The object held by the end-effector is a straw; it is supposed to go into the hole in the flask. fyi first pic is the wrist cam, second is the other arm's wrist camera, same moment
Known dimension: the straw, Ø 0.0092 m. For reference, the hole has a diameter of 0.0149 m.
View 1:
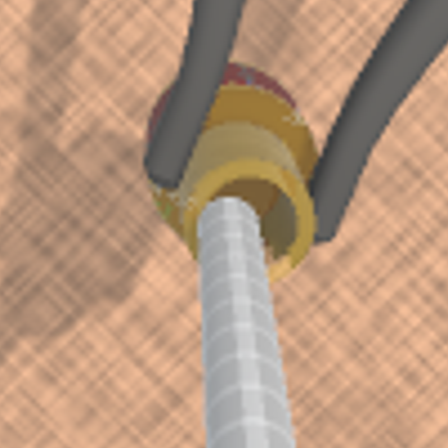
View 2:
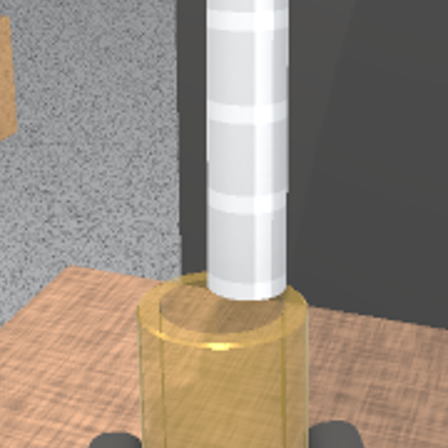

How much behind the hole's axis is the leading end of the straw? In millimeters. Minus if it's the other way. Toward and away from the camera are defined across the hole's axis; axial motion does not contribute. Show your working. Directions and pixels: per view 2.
View 2: leading end at (246, 284), hole at (221, 304)
View 1: leading end at (228, 226), hole at (249, 224)
Let g be the gap along the axis, d the offset away from view 2's camera, and s the offset to the right in view 2
s ≈ 3.0 mm
In view 2 it looks 2.2 mm out along the axis: 0.9 g + 0.43 d - 0.01 s = 2.2
In view 1 it looks -3.2 mm across the axis (right is positive): -0.67 d - 0.74 s = -3.2
Solving: g = 1.8 mm, d = 1.5 mm
So: 1.5
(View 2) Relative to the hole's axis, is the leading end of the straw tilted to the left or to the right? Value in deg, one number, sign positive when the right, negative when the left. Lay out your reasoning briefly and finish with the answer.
Leading end at (246, 284)
20 mm back along its center line: (247, 119)
If it were straight, that would be at (243, 121)
The difference has a component of 3.4 px to the right
At about 8.75 px/mm, that's 3.4 / 8.75 = 0.4 mm
Its rear end leans asin(0.4 / 20) = 1° that way, so its leading end points to the left
So: -1
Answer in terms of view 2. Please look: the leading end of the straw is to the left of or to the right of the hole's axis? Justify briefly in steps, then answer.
Leading end at (246, 284), hole at (221, 304)
Gap along the axis ≈ 1.8 mm
Pushed straight in, it lands at (247, 298)
Its miss has a component of 25.6 px to the right
Scale that way ≈ 8.45 px/mm
Offset = 25.6 / 8.45 = 3.0 mm
So: Right
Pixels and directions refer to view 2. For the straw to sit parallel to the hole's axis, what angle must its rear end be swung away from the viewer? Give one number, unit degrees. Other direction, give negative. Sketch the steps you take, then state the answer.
If it were straight, the straw would be seen about 66° from end-on
It's seen about 68° from end-on
Its rear end leans 68 - 66 = 2° away from the viewer, so its leading end points toward the viewer
So: -2
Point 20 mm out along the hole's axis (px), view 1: (259, 257)
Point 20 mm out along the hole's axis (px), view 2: (217, 140)
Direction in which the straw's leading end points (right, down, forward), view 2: [0.01, 0.98, 0.19]
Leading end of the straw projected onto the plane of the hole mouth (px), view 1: (227, 224)
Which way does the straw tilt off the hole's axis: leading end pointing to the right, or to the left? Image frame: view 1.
Right
